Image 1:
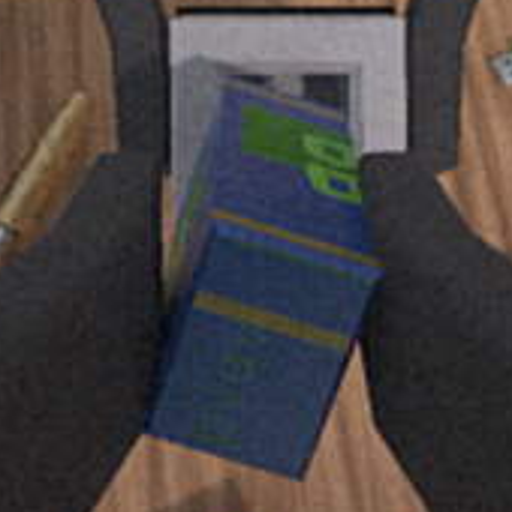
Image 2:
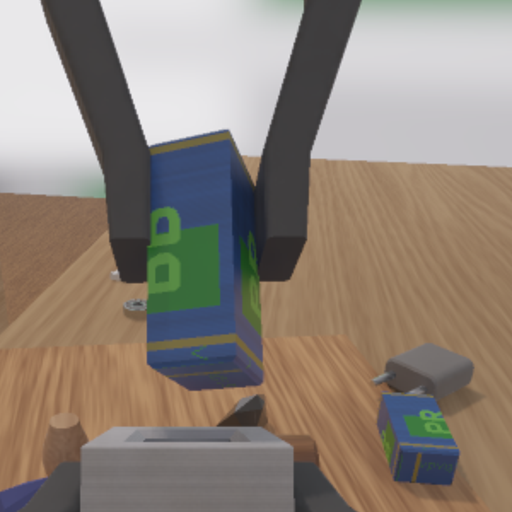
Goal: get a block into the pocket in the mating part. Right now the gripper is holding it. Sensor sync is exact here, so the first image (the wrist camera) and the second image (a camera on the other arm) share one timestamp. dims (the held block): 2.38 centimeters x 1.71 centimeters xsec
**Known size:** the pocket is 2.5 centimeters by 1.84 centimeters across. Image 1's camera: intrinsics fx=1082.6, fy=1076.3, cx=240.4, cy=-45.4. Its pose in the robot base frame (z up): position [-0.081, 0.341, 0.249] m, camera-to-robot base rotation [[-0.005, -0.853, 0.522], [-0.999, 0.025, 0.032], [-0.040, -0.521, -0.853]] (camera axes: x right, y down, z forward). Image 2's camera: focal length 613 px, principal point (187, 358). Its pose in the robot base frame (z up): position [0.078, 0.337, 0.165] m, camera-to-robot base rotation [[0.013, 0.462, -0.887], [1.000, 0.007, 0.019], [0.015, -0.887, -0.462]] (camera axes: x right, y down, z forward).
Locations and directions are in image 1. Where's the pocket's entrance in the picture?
(288, 158)
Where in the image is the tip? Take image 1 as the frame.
(258, 168)
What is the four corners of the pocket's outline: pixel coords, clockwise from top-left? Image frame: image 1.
(226, 75), (349, 74), (351, 243), (227, 242)
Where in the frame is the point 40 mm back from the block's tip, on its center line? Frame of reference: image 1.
(258, 316)
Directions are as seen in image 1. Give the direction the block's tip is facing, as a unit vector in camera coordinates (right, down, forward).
[0.02, -0.19, 0.98]
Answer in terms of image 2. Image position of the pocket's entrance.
(187, 434)
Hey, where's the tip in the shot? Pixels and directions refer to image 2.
(209, 378)
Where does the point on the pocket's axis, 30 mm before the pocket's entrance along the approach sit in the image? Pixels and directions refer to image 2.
(187, 284)
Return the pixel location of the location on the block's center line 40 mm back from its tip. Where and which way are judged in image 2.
(205, 197)
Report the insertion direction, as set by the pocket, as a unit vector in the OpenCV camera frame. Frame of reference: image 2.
[0.00, 1.00, -0.04]
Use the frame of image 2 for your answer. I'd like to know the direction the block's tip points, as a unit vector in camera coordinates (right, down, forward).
[0.01, 0.97, -0.25]
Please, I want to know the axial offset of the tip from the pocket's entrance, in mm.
11.3 mm
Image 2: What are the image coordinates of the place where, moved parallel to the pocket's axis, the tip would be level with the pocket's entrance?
(209, 434)
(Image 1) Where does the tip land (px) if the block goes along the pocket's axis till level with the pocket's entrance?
(259, 155)
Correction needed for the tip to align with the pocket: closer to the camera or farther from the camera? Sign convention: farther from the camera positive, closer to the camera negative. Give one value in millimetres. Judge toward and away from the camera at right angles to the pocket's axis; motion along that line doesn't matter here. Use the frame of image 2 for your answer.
0.4
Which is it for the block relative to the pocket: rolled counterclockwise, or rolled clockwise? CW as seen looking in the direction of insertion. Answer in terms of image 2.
clockwise
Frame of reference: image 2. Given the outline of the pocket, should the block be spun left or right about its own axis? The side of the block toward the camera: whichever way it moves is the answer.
right
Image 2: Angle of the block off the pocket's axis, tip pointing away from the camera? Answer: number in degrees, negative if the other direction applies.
-13
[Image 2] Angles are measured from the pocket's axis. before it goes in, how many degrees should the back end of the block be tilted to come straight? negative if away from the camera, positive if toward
+13°
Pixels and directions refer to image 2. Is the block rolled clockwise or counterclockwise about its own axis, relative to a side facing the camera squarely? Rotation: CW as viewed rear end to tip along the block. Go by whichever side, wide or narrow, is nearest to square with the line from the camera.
clockwise
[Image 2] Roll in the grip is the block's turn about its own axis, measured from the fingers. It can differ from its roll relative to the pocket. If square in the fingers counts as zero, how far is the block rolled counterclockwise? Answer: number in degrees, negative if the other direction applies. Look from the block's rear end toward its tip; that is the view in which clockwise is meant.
-19
